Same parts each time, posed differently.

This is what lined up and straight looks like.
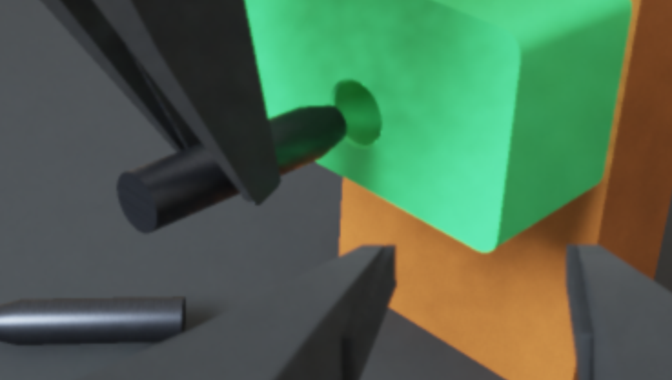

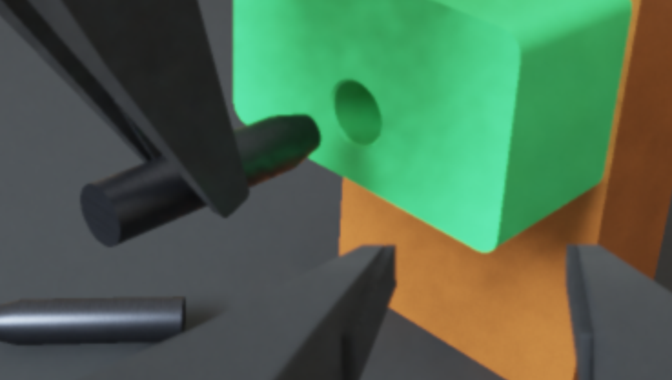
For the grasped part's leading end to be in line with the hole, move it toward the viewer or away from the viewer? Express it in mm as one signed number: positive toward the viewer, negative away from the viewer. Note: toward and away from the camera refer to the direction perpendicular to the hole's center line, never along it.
+0.3
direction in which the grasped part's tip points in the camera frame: [0.60, -0.28, 0.75]

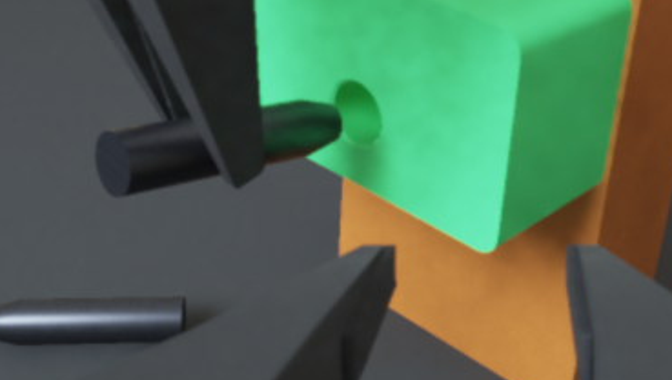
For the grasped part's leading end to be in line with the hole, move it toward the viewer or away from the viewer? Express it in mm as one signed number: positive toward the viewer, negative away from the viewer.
-4.4
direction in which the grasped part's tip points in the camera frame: [0.65, -0.13, 0.75]

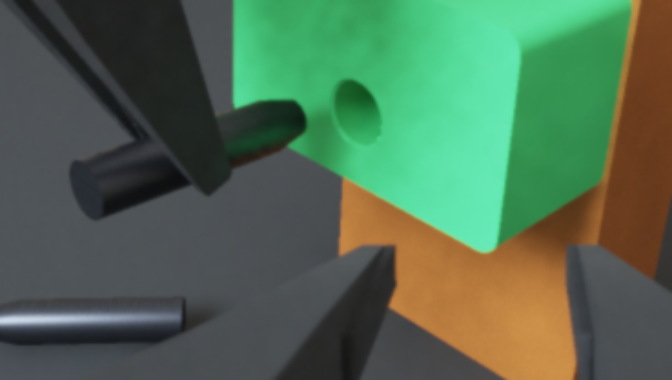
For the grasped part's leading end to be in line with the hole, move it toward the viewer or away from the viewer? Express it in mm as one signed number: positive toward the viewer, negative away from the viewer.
+8.5
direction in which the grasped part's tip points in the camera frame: [0.65, -0.27, 0.71]

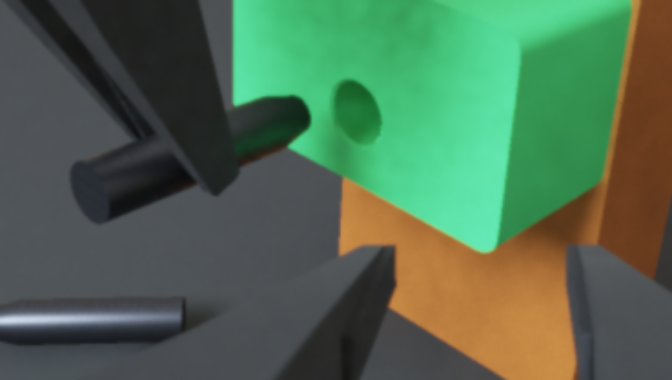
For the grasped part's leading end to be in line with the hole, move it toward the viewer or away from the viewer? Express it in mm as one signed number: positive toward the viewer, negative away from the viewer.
+1.6
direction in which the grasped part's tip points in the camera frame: [0.60, -0.28, 0.75]

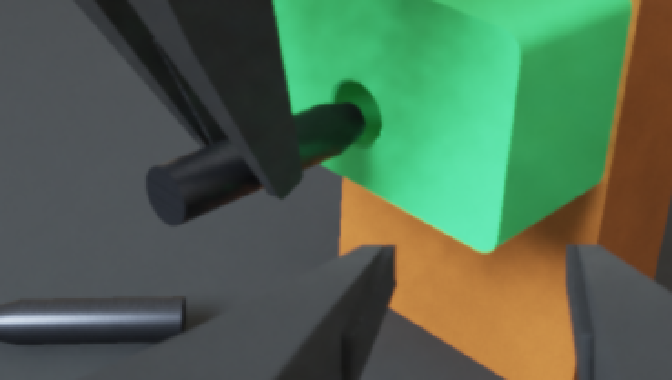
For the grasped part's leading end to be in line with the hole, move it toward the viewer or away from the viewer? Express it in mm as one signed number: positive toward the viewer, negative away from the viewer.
+1.5
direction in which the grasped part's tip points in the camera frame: [0.60, -0.28, 0.75]
